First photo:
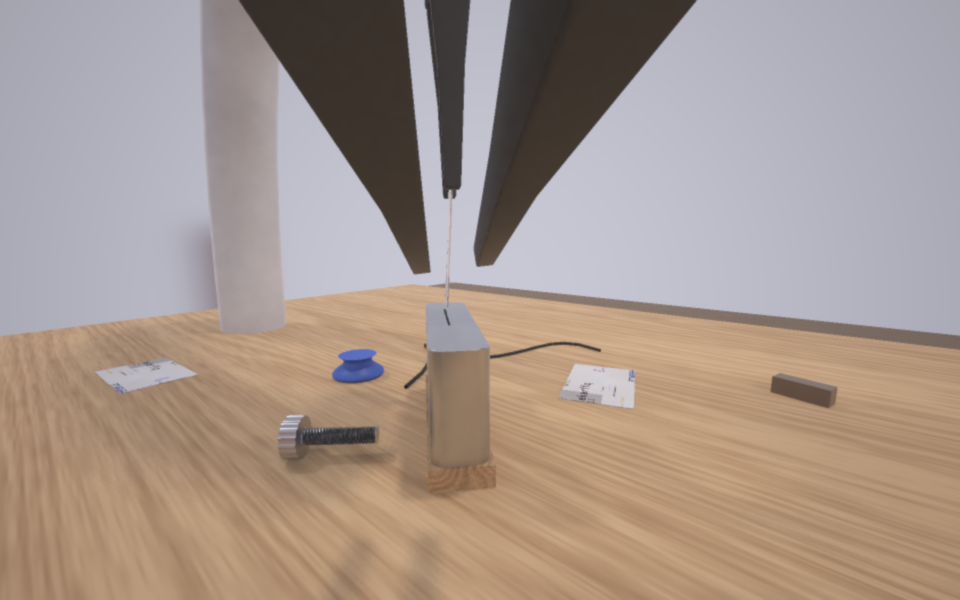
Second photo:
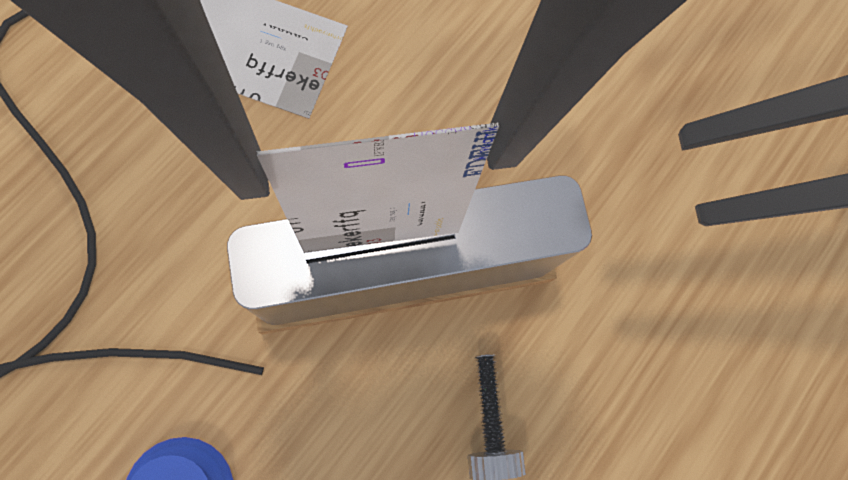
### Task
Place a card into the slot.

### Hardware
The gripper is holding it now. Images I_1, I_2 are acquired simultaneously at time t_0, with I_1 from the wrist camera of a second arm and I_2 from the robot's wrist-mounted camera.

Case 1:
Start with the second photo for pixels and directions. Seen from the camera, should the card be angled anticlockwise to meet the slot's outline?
Yes

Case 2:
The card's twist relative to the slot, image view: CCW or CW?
CW

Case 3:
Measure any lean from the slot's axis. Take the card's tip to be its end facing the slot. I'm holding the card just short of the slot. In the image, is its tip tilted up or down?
Down

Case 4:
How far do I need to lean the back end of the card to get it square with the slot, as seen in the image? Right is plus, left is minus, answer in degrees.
2°
